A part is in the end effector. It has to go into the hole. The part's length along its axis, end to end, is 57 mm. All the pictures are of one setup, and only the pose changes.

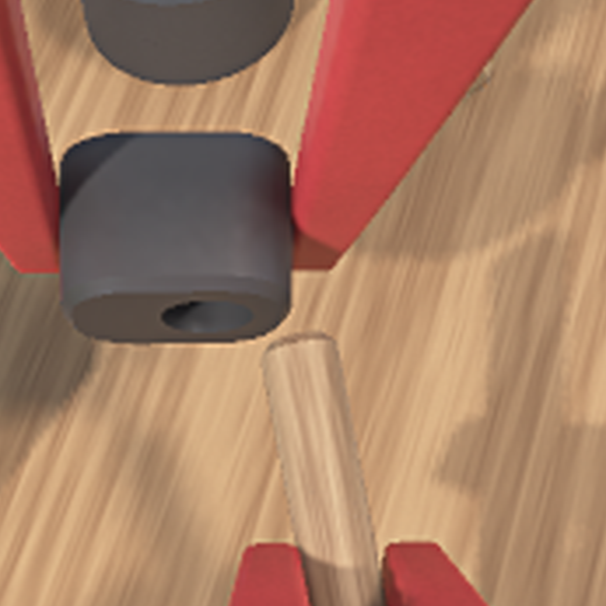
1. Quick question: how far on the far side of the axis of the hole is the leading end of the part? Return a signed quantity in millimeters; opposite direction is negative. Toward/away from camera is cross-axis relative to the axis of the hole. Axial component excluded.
3
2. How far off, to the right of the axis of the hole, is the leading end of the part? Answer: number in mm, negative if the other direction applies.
11
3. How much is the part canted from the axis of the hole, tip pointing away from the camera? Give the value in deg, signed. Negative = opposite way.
-6
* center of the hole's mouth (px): [207, 317]
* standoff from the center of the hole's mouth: 2 mm

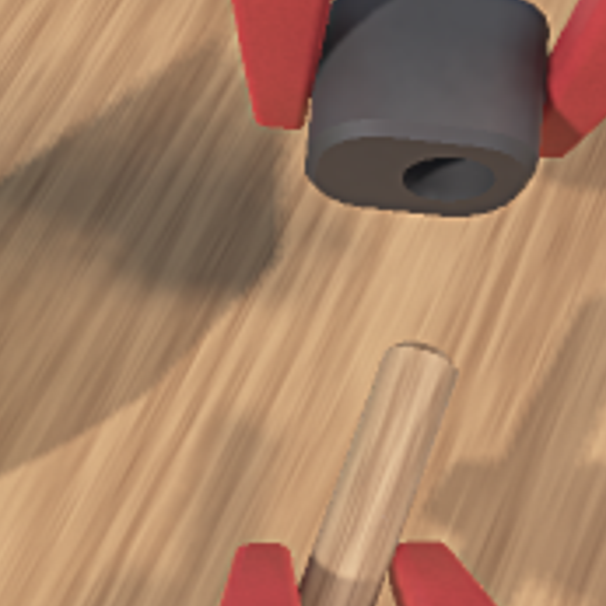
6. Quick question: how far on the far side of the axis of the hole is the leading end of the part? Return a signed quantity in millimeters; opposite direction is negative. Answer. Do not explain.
4
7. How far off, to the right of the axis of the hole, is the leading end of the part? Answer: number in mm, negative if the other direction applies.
-1
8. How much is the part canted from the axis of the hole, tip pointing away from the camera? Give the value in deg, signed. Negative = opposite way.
3
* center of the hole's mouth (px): [448, 179]
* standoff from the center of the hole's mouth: 21 mm

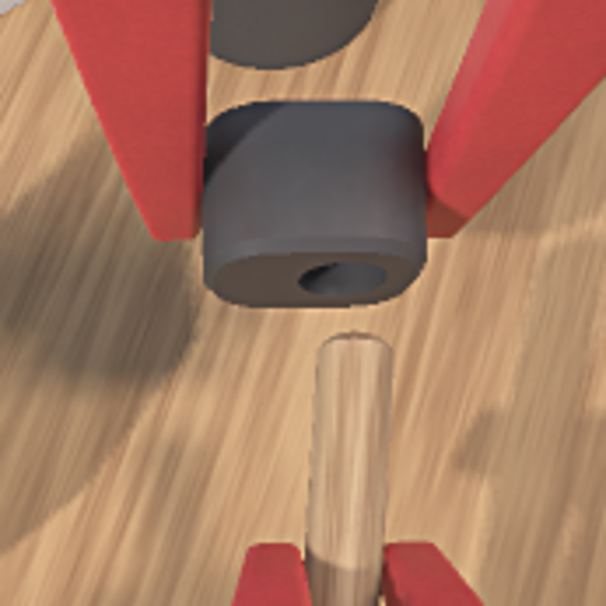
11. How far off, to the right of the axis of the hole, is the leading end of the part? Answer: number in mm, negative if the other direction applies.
1
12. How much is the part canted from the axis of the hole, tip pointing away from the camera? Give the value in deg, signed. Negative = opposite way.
2
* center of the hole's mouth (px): [342, 279]
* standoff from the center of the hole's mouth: 8 mm

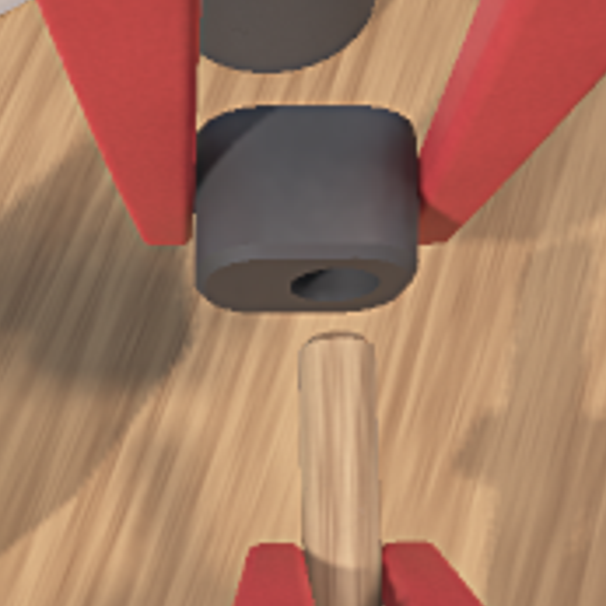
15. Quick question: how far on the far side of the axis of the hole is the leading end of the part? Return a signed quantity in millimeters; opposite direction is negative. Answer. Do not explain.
0
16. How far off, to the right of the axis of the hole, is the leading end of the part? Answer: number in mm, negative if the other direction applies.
0
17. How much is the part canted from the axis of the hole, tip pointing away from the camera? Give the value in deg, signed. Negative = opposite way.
0
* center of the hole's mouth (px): [334, 285]
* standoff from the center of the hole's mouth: 7 mm

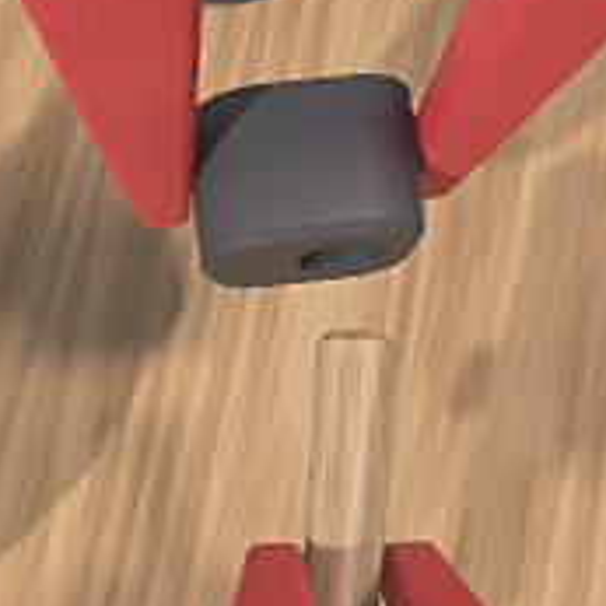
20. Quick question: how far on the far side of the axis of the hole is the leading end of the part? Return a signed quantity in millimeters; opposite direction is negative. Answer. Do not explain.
-5
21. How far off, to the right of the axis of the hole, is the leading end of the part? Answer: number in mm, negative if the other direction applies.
1
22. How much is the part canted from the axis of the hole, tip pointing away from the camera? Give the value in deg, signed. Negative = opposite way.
-4
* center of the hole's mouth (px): [341, 257]
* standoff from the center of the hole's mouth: 11 mm

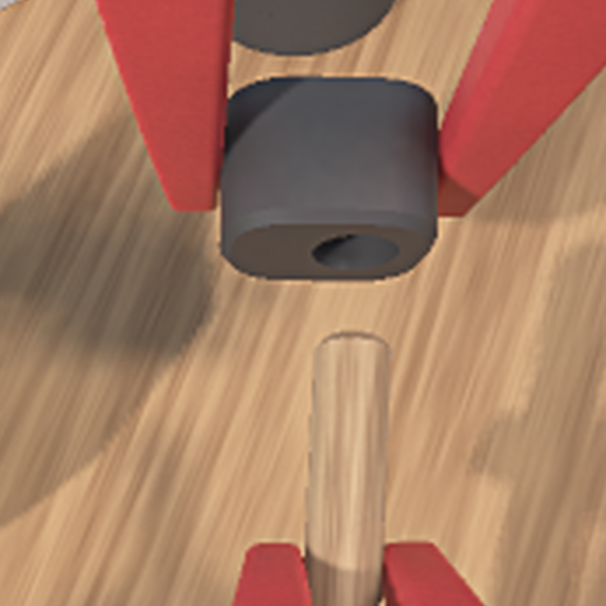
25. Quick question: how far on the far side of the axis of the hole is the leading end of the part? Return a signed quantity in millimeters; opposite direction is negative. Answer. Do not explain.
-5
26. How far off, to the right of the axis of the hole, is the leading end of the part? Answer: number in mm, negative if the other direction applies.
0
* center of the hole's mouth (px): [355, 252]
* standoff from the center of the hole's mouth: 13 mm

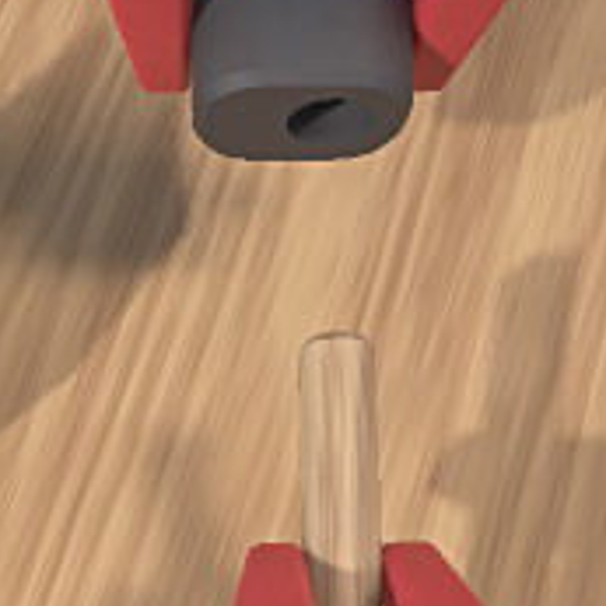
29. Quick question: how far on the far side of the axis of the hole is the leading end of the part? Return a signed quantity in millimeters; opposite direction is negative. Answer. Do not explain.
0
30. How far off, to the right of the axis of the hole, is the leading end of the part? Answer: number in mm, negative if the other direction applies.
0
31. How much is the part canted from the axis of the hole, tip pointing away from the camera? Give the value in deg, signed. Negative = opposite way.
0
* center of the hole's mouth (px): [330, 122]
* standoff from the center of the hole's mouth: 28 mm

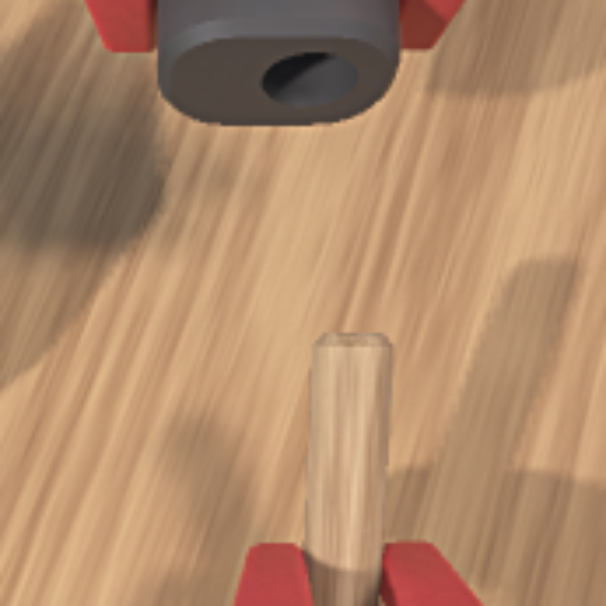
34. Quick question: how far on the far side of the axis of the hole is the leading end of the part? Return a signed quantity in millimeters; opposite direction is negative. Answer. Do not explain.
4
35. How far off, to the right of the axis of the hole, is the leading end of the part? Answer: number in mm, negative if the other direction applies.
4
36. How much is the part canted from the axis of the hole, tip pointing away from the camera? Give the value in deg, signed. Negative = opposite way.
-21
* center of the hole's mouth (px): [309, 80]
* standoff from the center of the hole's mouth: 29 mm
